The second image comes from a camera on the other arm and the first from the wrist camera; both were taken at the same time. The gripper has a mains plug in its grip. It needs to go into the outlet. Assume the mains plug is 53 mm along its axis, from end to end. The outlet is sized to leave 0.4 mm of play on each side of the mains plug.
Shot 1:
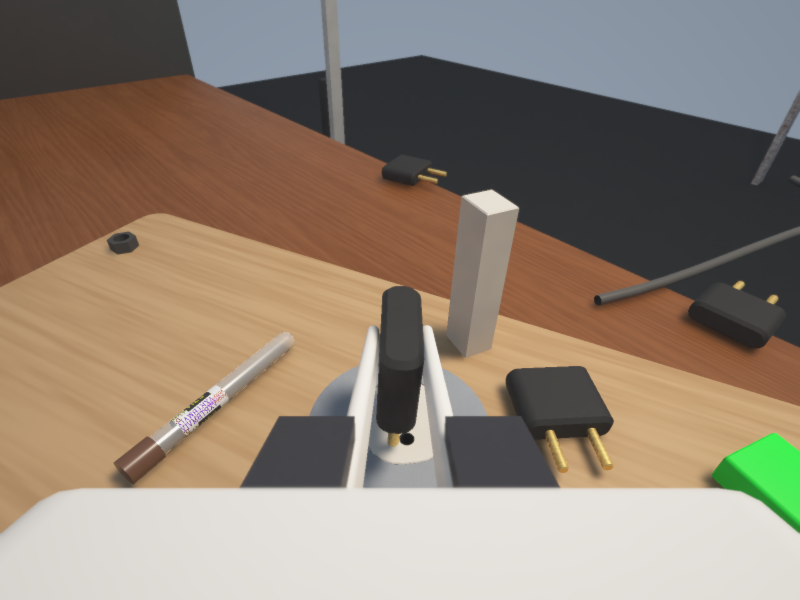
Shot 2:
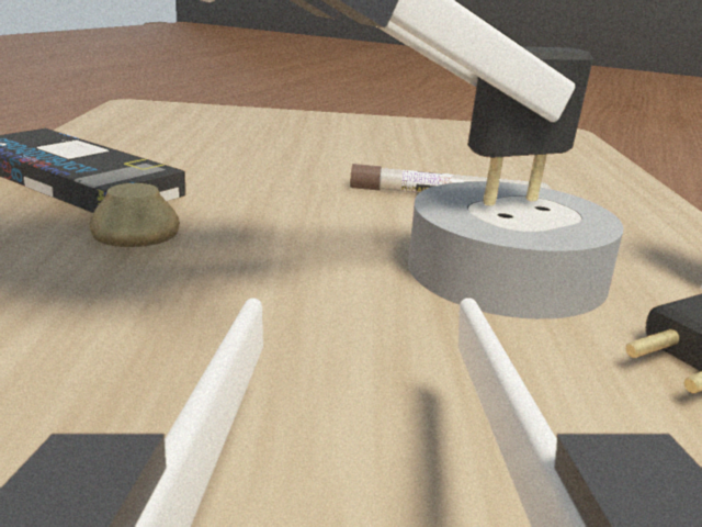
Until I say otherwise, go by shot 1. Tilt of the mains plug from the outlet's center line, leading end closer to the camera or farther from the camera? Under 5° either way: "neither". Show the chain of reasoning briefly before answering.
Leading end at (393, 421)
50 mm back along its center line: (401, 326)
If it were straight, that would be at (395, 326)
The difference has a component of 0.5 px farther from the camera
At about 2.01 px/mm, that's 0.5 / 2.01 = 0.2 mm
Its tail end leans asin(0.2 / 50) = 0° that way
Final answer: neither

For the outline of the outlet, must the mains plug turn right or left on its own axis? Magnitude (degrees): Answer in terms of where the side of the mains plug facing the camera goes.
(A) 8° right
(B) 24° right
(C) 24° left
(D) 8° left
A

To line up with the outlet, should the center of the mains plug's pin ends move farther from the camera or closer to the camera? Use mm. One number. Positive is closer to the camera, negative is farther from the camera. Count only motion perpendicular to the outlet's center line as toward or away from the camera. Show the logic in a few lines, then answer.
Shot 1: leading end at (393, 421), outlet at (403, 418)
Shot 2: leading end at (510, 202), outlet at (524, 212)
Let g be the gap along the axis, d the offset away from shot 1's camera, and s the offset to the right in shot 1
s ≈ -3.9 mm
In shot 1 it looks -1.3 mm out along the axis: 0.61 g + 0.79 d + 0.01 s = -1.3
In shot 2 it looks 2.9 mm out along the axis: 0.95 g + 0.2 d - 0.23 s = 2.9
Solving: g = 2.9 mm, d = -3.9 mm
Final answer: -3.9

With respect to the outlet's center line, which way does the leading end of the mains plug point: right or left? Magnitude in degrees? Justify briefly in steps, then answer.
Leading end at (393, 421)
50 mm back along its center line: (401, 326)
If it were straight, that would be at (395, 326)
The difference has a component of 6.5 px right
At about 3.04 px/mm, that's 6.5 / 3.04 = 2.1 mm
Its tail end leans asin(2.1 / 50) = 2° that way, so its leading end points left
Final answer: 2° left

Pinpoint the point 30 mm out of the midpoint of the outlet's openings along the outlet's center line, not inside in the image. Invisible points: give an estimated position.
(405, 367)

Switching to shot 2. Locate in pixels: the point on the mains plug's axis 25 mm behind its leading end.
(523, 133)

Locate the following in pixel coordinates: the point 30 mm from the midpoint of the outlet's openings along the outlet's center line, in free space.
(538, 128)

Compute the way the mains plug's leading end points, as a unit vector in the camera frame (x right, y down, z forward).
[-0.09, 0.90, 0.43]

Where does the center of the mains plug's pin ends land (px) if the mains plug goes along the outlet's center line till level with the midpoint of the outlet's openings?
(509, 209)

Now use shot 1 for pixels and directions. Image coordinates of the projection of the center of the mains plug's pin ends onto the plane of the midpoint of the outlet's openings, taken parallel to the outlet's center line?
(393, 426)
